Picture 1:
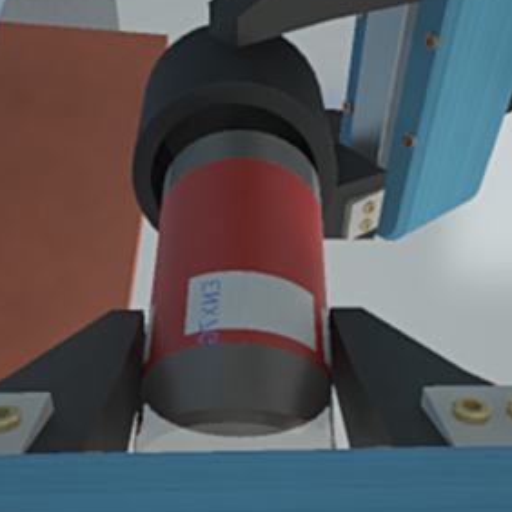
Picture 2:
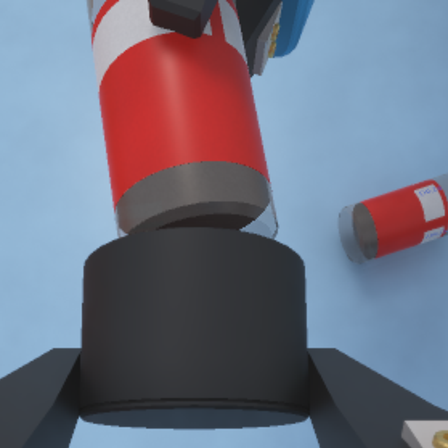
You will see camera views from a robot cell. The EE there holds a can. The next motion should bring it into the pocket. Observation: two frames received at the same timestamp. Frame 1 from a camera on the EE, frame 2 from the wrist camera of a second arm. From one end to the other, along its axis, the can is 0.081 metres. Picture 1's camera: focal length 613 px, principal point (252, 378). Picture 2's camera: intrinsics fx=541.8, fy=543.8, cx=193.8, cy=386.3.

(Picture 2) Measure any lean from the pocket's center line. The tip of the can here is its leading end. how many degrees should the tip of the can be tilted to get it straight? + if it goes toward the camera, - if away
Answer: -2°
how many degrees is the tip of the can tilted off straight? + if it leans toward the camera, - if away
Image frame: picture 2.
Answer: +2°
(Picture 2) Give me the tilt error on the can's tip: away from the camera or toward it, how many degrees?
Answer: Toward the camera, 2°
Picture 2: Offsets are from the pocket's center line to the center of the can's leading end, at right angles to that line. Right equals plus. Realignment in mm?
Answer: -2 mm
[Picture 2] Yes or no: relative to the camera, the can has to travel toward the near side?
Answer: No
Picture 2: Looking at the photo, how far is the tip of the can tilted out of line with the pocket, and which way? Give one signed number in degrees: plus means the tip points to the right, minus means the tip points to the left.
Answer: 9°
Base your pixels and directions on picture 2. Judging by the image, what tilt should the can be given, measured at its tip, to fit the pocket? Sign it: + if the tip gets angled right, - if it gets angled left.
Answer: -9°
